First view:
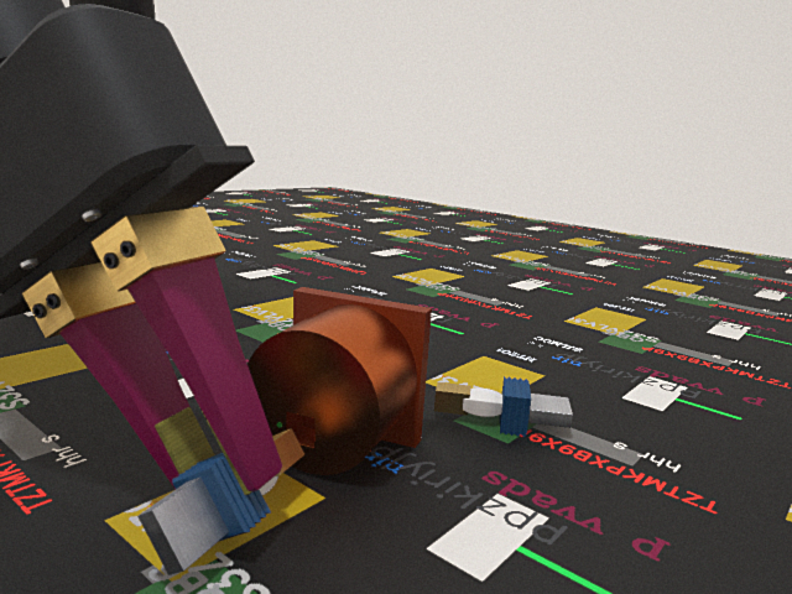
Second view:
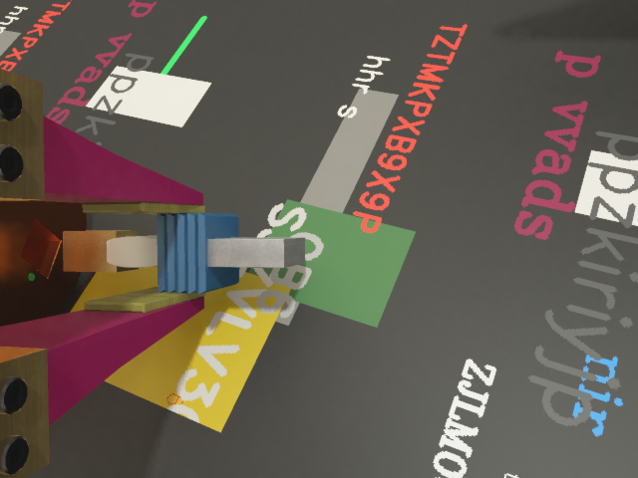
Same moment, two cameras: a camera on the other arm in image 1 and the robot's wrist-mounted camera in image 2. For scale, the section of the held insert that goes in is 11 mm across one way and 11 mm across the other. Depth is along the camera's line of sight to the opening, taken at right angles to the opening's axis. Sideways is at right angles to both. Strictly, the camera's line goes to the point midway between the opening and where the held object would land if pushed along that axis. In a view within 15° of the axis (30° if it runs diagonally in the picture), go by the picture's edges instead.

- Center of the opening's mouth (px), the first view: (300, 429)
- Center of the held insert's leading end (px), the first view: (288, 445)
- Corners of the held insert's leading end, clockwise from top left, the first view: (272, 436), (291, 428), (304, 453), (284, 461)
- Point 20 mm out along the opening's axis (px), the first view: (272, 453)
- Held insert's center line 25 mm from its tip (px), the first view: (246, 476)
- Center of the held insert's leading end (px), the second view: (75, 250)
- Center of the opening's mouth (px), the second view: (41, 248)
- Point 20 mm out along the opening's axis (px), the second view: (105, 245)
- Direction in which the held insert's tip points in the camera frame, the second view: [-0.97, 0.00, 0.24]
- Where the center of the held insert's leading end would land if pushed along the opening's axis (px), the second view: (46, 251)
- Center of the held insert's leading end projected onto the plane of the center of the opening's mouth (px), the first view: (300, 434)

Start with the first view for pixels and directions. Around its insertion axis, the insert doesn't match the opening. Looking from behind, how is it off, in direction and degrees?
Counter-clockwise by 32.9°

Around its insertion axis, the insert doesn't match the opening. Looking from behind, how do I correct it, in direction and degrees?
Clockwise by 32.9°

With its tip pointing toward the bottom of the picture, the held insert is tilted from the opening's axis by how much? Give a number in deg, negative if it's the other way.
2.0

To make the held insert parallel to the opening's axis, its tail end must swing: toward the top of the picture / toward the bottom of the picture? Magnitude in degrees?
2.0° down

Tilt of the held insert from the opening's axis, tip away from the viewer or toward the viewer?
Toward

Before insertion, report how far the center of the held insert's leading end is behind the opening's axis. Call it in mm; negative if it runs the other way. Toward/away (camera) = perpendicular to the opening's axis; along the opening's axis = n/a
1.5

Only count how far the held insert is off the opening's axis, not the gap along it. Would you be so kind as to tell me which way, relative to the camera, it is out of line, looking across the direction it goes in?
Away from the camera

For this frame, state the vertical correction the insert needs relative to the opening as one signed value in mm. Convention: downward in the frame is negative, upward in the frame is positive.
+1.5 mm

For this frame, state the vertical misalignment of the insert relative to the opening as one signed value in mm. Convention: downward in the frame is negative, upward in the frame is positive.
-1.5 mm

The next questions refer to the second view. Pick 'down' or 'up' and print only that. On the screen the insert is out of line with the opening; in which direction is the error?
down

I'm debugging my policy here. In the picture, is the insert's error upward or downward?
Downward
